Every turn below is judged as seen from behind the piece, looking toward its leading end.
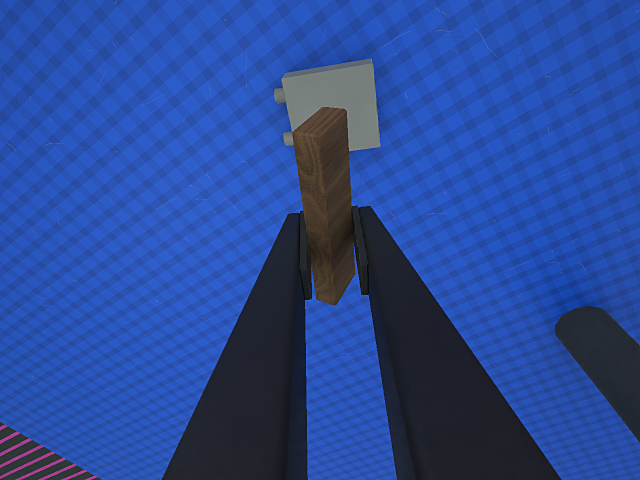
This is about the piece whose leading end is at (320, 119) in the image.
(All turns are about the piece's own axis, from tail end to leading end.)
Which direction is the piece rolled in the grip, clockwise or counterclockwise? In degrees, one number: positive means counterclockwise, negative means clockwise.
29

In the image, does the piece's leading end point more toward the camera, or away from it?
toward

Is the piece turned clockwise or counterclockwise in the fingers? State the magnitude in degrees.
counterclockwise, 29°
